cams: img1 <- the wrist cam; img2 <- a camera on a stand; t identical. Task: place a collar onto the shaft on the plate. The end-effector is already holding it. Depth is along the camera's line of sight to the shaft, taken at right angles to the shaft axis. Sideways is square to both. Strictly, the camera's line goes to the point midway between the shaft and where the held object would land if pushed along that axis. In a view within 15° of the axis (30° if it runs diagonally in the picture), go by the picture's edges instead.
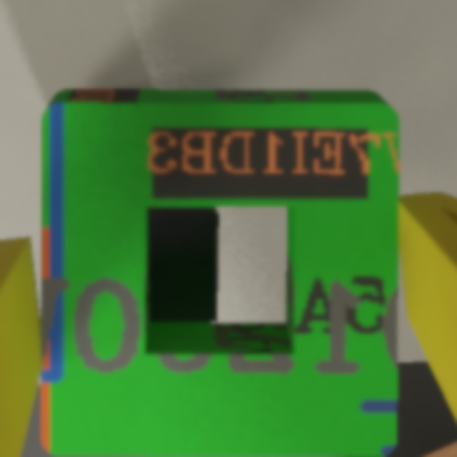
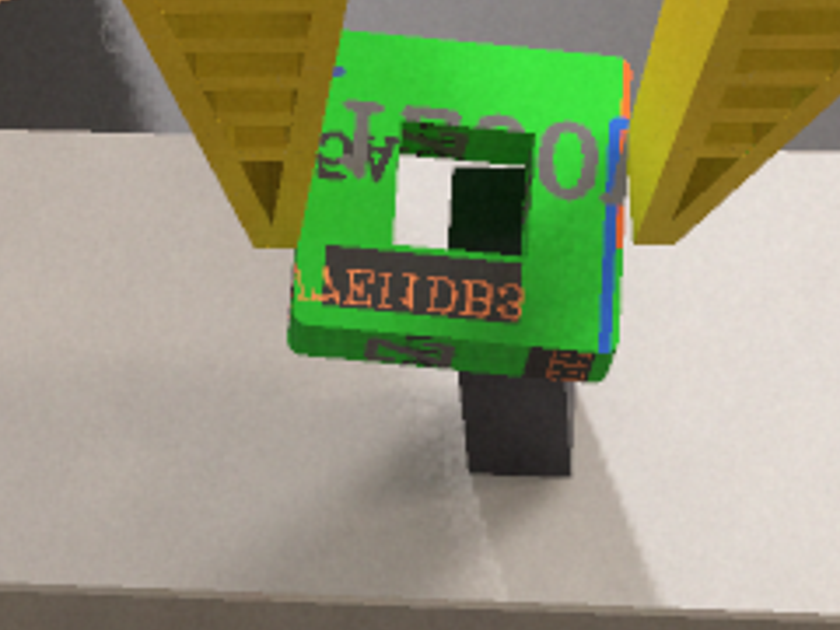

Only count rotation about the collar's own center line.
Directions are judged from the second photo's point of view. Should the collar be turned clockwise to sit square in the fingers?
No
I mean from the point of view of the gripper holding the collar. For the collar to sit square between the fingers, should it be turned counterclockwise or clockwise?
Counterclockwise
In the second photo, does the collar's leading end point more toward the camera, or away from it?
Away
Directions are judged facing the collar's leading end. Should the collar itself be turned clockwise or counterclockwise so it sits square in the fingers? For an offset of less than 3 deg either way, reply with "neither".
Clockwise
